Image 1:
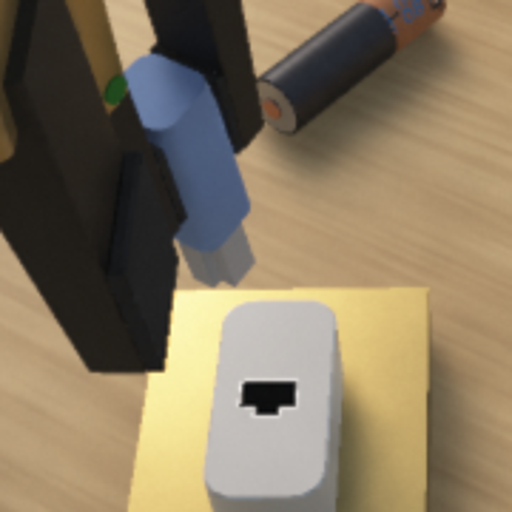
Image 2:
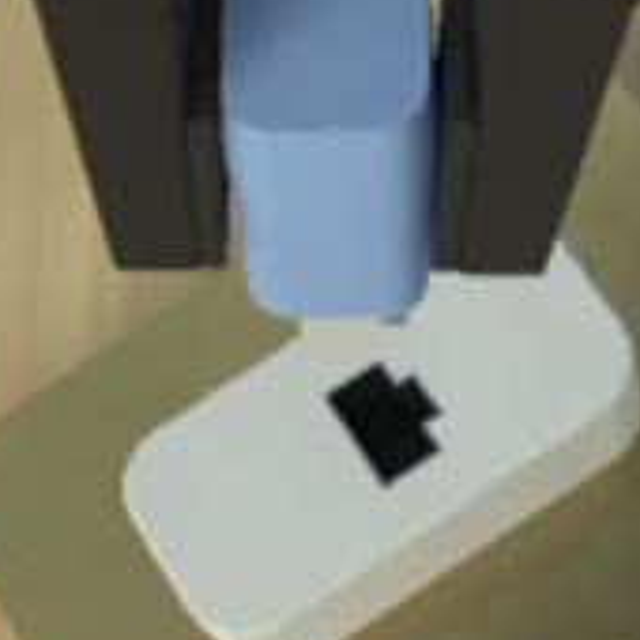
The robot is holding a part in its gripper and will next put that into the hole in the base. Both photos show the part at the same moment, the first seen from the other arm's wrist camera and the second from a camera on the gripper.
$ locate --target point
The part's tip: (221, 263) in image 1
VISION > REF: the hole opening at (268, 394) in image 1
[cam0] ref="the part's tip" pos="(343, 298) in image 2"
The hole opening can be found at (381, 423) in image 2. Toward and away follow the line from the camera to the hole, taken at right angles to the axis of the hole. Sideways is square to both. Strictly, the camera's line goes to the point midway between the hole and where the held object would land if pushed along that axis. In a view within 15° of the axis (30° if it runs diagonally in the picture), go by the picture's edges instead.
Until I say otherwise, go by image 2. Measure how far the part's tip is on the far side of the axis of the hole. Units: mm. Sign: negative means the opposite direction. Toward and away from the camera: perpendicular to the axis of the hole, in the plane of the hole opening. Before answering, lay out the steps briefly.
Image 2: lower end at (343, 298), hole at (381, 423)
Image 1: lower end at (221, 263), hole at (268, 394)
Let g be the gap along the axis, d the offset away from image 2's camera, and s the offset to the right in image 2
s ≈ 2.0 mm
In image 2 it looks 10.9 mm out along the axis: 0.33 g + 0.94 d - 0.01 s = 10.9
In image 1 it looks 26.1 mm out along the axis: 0.63 g - 0.27 d - 0.73 s = 26.1
Solving: g = 42.4 mm, d = -3.3 mm
Answer: -3.3

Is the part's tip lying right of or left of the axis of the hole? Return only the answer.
right

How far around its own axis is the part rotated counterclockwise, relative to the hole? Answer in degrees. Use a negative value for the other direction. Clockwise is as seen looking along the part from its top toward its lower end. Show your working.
Across its lower end, its midline runs from (292, 299) to (395, 298)
Matched to the hole, that would run from (300, 324) to (387, 273)
So it's rolled about 32° clockwise
Answer: -32

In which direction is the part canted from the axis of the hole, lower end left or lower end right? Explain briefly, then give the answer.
Lower end at (343, 298)
30 mm back along its center line: (333, 149)
If it were straight, that would be at (274, 156)
The difference has a component of 55.5 px right
At about 13.8 px/mm, that's 55.5 / 13.8 = 4.0 mm
Its top leans asin(4.0 / 30) = 8° that way, so its lower end points left
Answer: left
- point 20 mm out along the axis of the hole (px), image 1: (256, 333)
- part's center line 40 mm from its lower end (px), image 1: (167, 124)
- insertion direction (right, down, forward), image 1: [0.00, 0.61, 0.79]
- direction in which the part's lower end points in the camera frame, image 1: [0.07, 0.50, 0.86]
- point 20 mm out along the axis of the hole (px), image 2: (350, 361)
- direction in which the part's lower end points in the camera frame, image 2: [0.03, 0.36, 0.93]
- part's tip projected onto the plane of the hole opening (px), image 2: (413, 441)
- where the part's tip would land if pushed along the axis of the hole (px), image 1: (251, 400)
